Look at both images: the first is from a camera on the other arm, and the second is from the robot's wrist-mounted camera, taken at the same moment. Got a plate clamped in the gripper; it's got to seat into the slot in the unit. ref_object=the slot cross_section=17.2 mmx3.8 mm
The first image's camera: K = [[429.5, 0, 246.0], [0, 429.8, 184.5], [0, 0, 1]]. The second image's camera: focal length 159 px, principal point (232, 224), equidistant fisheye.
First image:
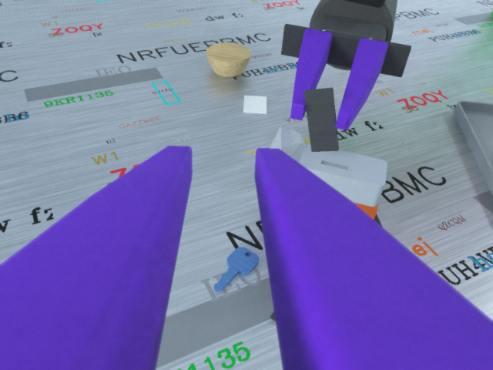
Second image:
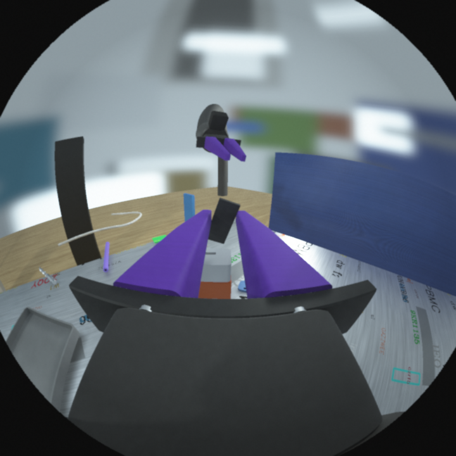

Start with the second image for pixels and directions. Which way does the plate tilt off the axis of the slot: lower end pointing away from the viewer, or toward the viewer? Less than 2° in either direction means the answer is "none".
Away
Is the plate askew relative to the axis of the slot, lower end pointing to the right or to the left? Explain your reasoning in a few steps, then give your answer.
Lower end at (214, 240)
30 mm back along its center line: (226, 210)
If it were straight, that would be at (214, 206)
The difference has a component of 11.2 px to the right
At about 1.3 px/mm, that's 11.2 / 1.3 = 8.6 mm
Its rear end leans asin(8.6 / 30) = 17° that way, so its lower end points to the left
Final answer: Left
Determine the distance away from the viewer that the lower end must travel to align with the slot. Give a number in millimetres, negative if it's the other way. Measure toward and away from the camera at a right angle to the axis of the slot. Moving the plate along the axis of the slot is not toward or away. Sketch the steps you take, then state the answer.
The second image: lower end at (214, 240), slot at (205, 253)
The first image: lower end at (325, 150), slot at (335, 165)
Let g be the gap along the axis, d the offset away from the second image's camera, and s the offset to the right in the second image
s ≈ 8.0 mm
In the second image it looks 10.5 mm out along the axis: 0.86 g + 0.52 d - 0.02 s = 10.5
In the first image it looks 7.2 mm out along the axis: 0.8 g - 0.6 d - 0.05 s = 7.2
Solving: g = 11.1 mm, d = 2.1 mm
Final answer: -2.1
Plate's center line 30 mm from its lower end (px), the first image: (319, 102)
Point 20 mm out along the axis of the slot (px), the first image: (341, 138)
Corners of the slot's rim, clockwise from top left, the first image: (321, 160), (349, 166), (348, 170), (320, 163)
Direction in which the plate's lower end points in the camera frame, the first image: [0.18, 0.88, 0.43]
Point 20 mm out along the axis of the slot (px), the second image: (205, 232)
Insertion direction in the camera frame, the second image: [-0.04, 0.94, 0.35]
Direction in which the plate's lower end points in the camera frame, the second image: [-0.35, 0.81, 0.48]
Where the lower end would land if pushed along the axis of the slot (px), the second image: (214, 251)
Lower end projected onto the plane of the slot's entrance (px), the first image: (322, 164)
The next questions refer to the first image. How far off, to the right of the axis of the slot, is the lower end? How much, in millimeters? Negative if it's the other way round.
-7.8
